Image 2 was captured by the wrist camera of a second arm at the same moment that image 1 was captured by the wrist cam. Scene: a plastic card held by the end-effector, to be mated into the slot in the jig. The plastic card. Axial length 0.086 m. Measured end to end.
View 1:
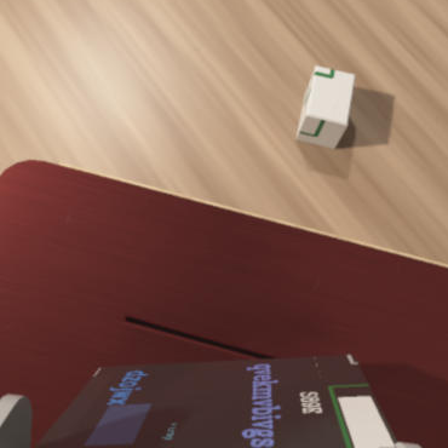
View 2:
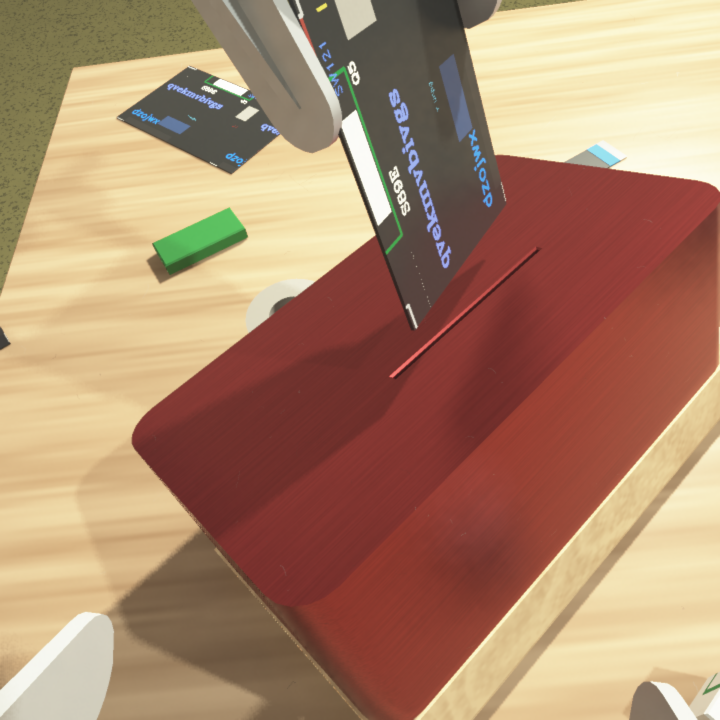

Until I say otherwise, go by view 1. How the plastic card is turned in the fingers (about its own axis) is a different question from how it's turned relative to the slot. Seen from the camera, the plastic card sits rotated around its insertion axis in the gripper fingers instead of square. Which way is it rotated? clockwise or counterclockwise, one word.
counterclockwise

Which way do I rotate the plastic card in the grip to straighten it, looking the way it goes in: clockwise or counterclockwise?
clockwise

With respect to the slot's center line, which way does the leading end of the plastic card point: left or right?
Right

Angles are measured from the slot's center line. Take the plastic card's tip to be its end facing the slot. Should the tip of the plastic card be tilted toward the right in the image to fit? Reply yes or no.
no

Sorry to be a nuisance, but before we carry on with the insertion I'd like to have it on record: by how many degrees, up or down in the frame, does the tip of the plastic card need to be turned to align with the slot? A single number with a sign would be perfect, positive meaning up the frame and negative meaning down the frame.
-3°

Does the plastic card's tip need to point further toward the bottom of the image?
Yes

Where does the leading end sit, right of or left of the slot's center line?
Left

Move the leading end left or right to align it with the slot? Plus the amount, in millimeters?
Right, 3 mm

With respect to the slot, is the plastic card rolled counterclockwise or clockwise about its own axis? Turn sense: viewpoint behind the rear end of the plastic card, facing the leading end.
Counterclockwise

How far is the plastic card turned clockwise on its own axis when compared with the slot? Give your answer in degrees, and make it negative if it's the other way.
-19

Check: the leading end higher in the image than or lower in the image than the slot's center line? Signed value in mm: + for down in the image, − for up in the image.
0
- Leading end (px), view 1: (225, 362)
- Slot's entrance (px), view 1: (237, 350)
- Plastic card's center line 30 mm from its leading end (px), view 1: (215, 415)
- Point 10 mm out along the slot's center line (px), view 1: (238, 360)
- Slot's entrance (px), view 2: (469, 308)
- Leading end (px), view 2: (463, 261)
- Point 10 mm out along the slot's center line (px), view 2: (460, 276)
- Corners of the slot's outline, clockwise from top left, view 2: (395, 373), (533, 250), (537, 251), (398, 374)
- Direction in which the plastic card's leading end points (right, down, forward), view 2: [0.34, 0.76, 0.55]
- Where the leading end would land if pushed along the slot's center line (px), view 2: (475, 301)
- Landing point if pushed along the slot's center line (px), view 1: (225, 350)

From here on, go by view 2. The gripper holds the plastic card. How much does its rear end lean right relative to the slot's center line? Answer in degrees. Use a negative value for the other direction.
-1

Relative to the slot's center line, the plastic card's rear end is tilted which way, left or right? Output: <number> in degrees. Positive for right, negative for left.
-1
